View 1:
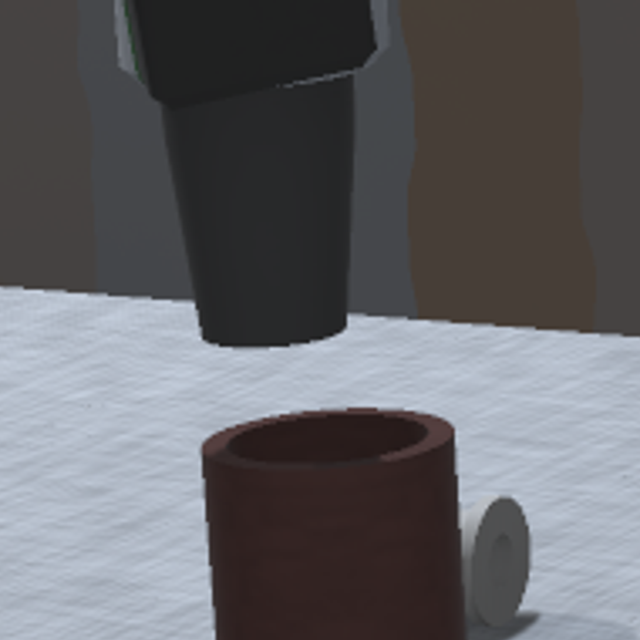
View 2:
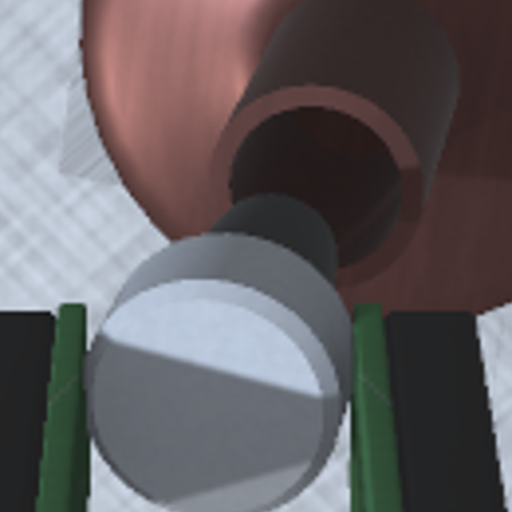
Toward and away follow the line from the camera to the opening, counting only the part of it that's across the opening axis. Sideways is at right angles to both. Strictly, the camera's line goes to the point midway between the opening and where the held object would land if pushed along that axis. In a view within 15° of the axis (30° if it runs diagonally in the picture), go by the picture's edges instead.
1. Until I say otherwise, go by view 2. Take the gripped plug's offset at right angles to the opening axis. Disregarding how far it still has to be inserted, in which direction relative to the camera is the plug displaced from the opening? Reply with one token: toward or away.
away
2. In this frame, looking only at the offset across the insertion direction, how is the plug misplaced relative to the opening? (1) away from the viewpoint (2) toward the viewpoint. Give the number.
1
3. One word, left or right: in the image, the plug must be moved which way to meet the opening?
right
